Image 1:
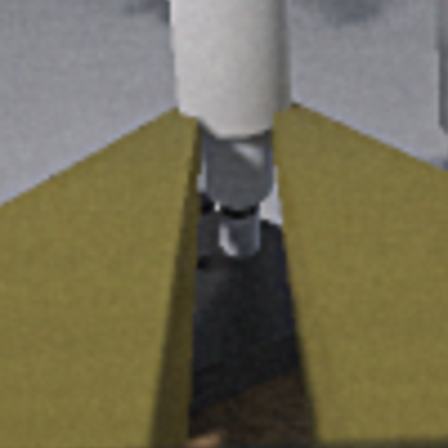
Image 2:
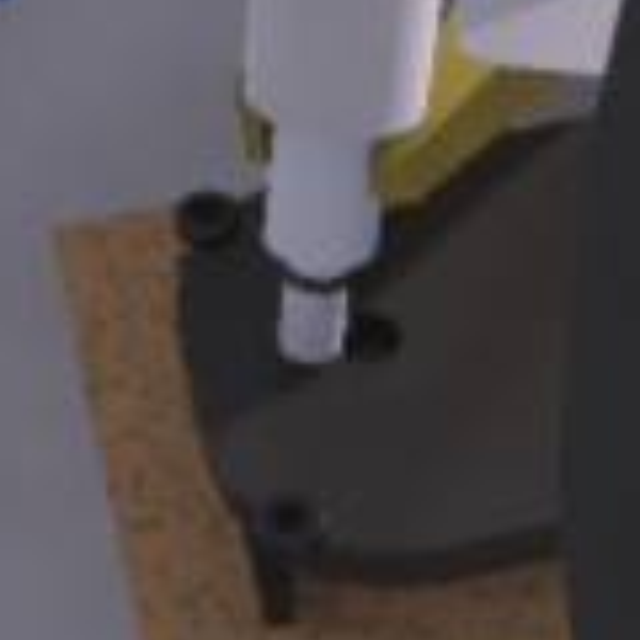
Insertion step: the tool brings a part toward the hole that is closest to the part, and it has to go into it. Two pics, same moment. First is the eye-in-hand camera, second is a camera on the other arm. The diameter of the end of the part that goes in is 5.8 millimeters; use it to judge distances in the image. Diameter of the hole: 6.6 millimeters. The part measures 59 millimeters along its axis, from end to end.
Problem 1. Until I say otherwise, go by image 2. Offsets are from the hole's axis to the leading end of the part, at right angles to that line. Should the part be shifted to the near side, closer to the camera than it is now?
No
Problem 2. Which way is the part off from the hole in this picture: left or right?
left
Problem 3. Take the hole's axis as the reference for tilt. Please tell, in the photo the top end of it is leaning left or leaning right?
right
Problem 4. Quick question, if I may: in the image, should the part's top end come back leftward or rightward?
It should come back 9° leftward.
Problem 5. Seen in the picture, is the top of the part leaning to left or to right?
right
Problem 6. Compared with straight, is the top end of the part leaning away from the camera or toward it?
Away
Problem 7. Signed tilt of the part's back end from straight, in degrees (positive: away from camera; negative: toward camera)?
+17°
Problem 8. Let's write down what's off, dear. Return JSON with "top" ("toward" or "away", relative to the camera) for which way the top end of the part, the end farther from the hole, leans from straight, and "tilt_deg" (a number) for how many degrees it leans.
{"top": "away", "tilt_deg": 17}
